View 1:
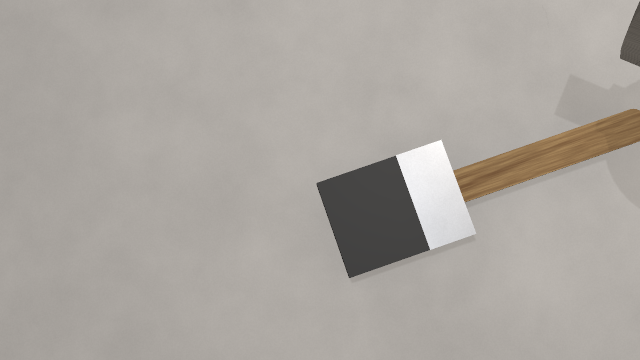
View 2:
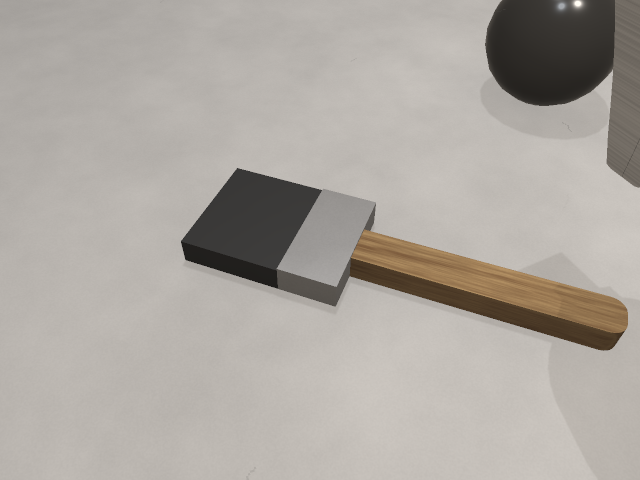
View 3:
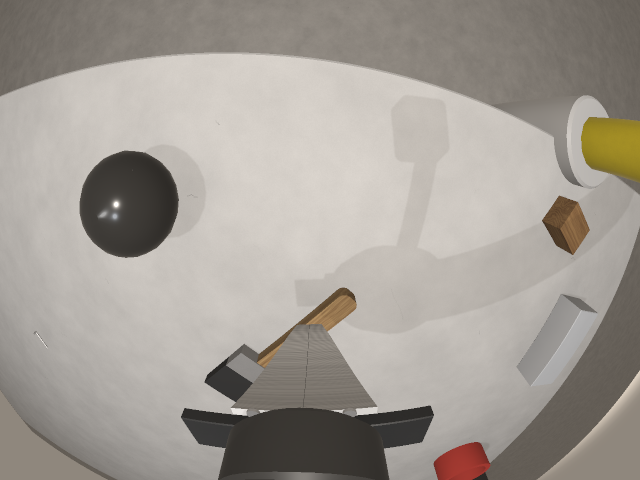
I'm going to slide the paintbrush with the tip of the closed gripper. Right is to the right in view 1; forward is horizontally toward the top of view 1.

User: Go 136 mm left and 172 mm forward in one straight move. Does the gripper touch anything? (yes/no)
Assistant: yes
